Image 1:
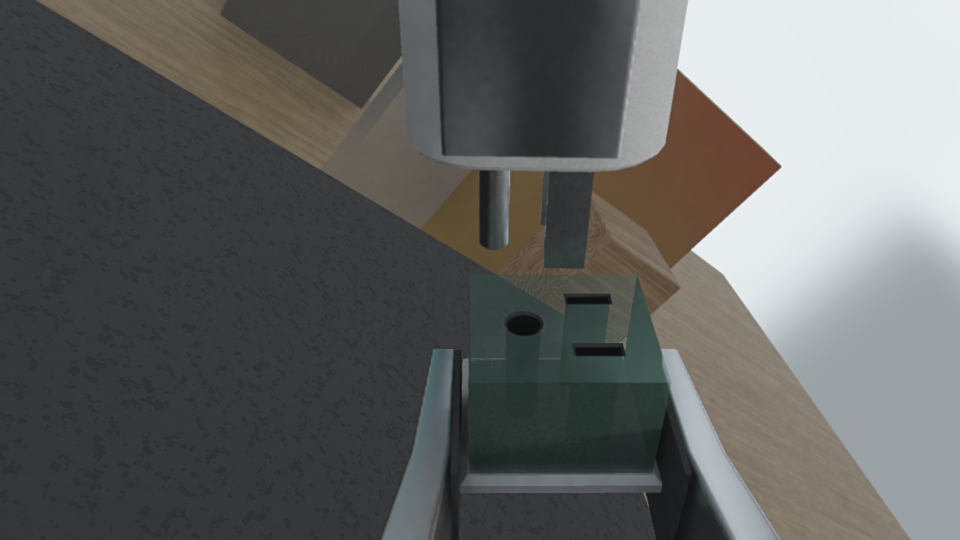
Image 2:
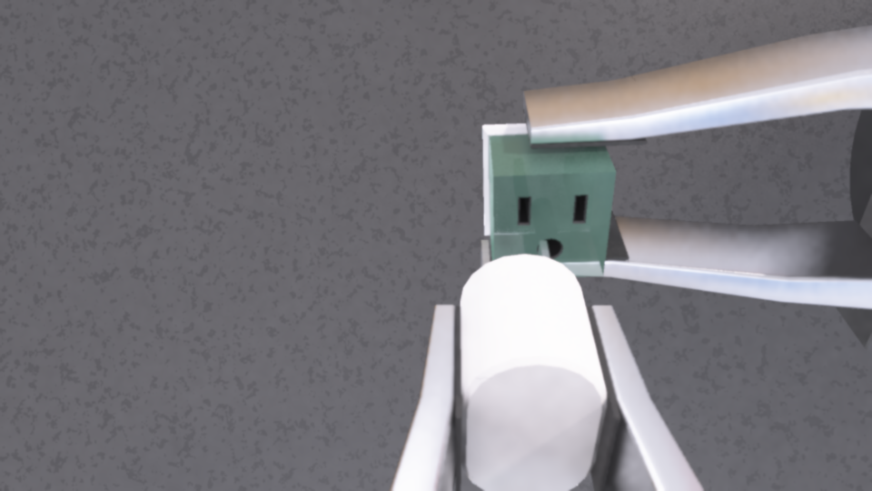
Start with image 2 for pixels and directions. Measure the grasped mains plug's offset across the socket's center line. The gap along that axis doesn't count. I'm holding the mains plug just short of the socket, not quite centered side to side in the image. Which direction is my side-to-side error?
Leftward.

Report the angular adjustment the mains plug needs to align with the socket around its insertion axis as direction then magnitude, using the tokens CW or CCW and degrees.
CCW 2

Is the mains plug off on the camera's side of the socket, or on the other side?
the other side

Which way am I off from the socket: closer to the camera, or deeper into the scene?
Deeper into the scene.

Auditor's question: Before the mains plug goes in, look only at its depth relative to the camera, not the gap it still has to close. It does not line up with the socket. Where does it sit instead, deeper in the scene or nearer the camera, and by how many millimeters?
Deeper in the scene, 3.2 mm
